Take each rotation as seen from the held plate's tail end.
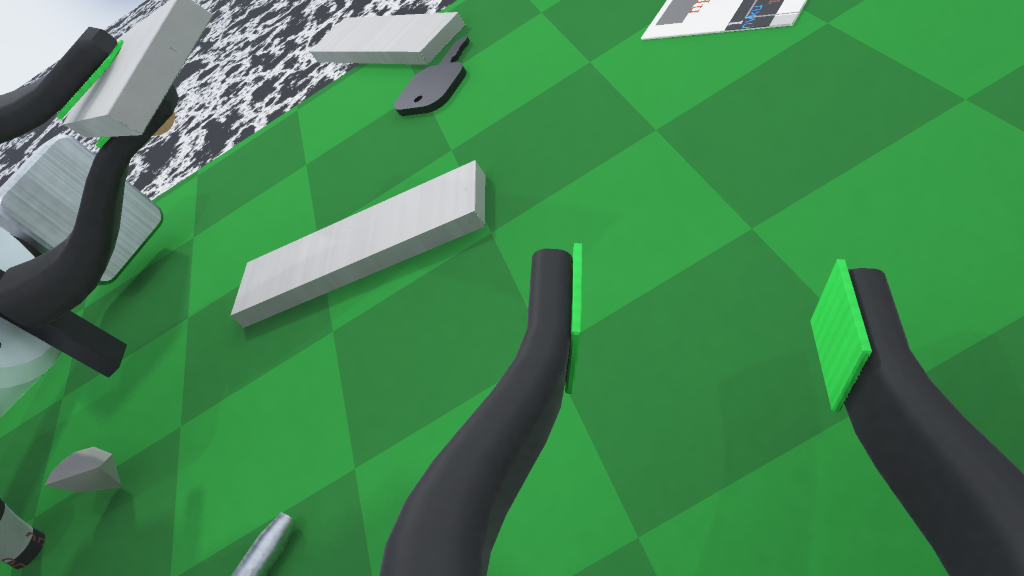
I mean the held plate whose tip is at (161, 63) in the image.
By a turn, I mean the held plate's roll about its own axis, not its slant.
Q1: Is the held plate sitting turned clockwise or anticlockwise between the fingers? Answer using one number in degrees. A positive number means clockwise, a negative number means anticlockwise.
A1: +7.8
